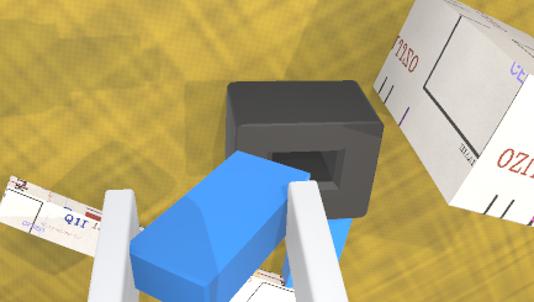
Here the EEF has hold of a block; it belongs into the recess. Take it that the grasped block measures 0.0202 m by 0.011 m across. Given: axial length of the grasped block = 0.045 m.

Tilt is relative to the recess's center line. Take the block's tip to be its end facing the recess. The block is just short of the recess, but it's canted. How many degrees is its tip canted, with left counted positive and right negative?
-34.1°

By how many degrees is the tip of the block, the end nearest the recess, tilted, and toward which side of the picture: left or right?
34.1° to the right

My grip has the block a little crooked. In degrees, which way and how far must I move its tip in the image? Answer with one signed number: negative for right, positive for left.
34.1°

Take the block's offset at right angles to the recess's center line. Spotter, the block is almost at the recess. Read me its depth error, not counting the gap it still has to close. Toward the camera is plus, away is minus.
+27.2 mm

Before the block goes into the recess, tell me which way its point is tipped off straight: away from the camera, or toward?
Away

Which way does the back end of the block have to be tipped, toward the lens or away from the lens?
Away from the lens

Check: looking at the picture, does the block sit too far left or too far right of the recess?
Too far left
